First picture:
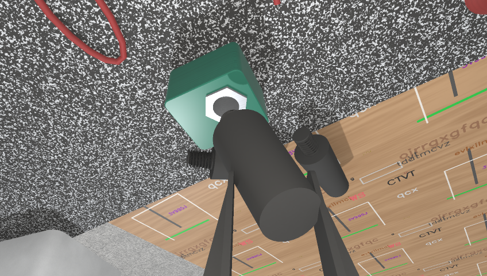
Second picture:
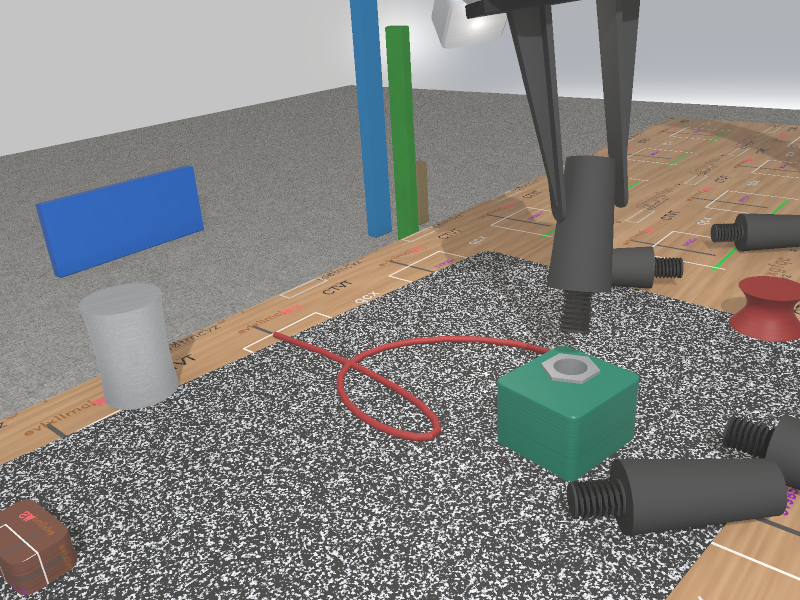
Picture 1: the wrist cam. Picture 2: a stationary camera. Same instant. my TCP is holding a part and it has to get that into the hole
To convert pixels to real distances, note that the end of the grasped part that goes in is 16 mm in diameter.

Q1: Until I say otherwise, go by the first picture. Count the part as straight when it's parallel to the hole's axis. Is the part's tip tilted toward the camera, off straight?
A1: No.
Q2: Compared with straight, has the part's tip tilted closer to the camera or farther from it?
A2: Farther from the camera.
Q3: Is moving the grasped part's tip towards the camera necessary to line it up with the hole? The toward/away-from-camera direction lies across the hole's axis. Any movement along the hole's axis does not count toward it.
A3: No
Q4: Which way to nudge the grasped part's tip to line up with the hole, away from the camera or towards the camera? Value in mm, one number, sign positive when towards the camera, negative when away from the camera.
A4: -3.0
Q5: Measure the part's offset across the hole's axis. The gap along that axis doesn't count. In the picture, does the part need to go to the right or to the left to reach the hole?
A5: It needs to go to the left.
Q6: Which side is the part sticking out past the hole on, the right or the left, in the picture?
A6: right
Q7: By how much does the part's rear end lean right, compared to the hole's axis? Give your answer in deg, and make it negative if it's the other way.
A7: 12
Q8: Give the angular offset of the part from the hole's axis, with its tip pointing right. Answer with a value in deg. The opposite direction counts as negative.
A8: -12
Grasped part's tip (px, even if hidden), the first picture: (232, 121)
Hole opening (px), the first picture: (226, 107)
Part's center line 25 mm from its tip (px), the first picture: (243, 140)
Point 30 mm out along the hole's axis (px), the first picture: (227, 139)
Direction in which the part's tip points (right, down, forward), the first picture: [-0.28, -0.44, 0.86]
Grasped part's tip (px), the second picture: (574, 331)
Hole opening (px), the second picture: (570, 366)
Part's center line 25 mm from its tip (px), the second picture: (579, 282)
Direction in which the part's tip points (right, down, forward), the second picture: [-0.07, 0.99, 0.09]
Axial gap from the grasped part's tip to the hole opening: 18.0 mm
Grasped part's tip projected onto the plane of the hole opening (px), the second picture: (573, 362)
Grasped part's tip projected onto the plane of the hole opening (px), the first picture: (230, 103)
